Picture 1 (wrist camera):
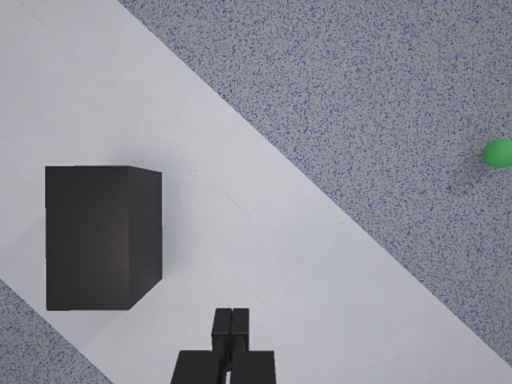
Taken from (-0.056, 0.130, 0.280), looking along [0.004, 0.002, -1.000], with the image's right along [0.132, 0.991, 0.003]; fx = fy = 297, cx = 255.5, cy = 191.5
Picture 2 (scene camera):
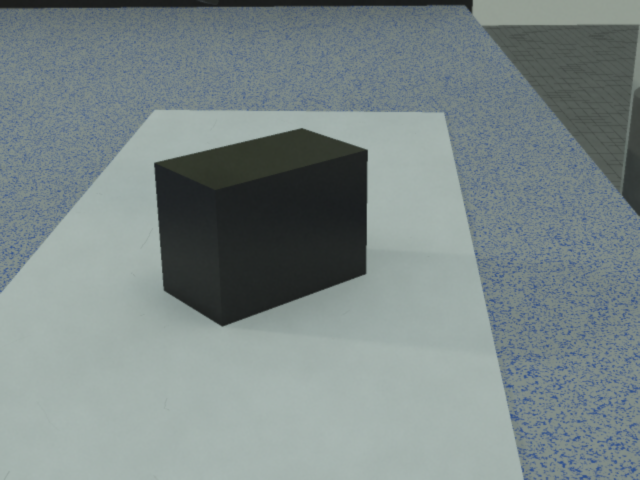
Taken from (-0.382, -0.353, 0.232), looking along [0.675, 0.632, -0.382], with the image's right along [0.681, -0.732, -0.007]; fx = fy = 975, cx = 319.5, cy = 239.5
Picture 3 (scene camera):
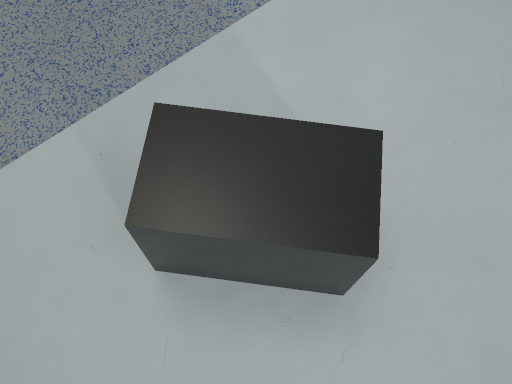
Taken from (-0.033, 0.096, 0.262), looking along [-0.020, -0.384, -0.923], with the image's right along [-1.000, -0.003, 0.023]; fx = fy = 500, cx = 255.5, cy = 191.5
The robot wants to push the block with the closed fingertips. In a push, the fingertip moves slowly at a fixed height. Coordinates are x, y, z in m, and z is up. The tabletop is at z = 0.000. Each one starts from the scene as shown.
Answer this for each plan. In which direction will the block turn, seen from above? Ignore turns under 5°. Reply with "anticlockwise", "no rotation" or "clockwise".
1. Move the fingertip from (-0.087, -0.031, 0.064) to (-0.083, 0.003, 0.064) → clockwise
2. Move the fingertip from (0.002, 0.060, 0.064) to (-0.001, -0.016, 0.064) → clockwise
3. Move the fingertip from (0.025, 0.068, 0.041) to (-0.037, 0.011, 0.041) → clockwise
